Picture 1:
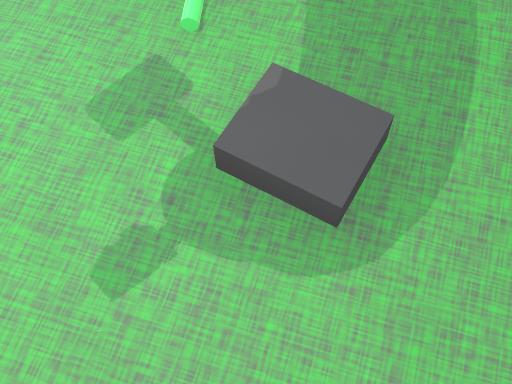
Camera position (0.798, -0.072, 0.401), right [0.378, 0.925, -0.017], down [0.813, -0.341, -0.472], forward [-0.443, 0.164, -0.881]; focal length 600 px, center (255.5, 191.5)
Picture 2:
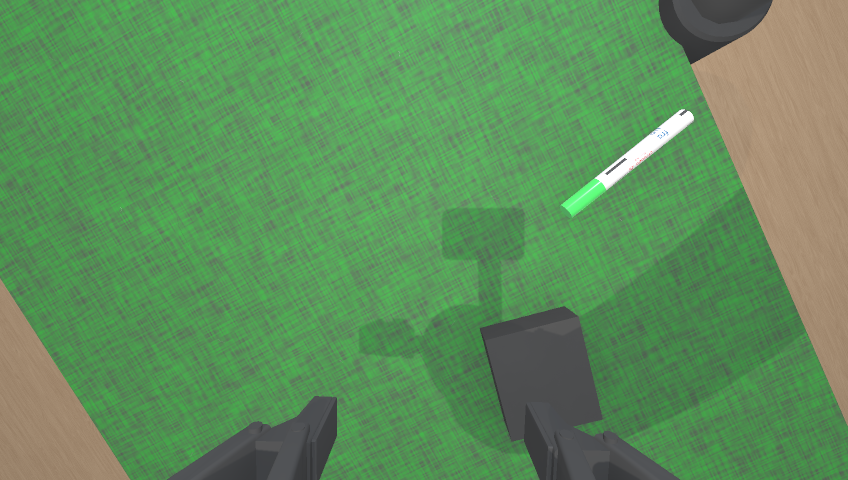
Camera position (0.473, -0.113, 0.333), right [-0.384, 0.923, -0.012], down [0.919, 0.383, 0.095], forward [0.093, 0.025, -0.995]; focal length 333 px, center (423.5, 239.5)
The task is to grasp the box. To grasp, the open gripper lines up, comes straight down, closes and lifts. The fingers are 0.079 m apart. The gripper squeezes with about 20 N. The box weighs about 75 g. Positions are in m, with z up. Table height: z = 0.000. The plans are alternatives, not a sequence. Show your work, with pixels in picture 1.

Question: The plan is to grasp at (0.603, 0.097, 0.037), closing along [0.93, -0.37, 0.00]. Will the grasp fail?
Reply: Open fingertips: (372, 86) and (384, 177)
Their height above the table: 0.037 m
Way in: clear.
Between the pads: nothing. They close 0.004 m short of it.
Answer: Yes.

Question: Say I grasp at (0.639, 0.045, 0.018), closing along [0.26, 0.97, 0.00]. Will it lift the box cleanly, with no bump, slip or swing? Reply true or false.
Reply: Open fingertips: (277, 215) and (386, 201)
Their height above the table: 0.018 m
Way in: clear.
The fingers overlap it by 0.014 m from their tips.
They meet a corner or a slope.
That's too steep for friction to hold.
Answer: false
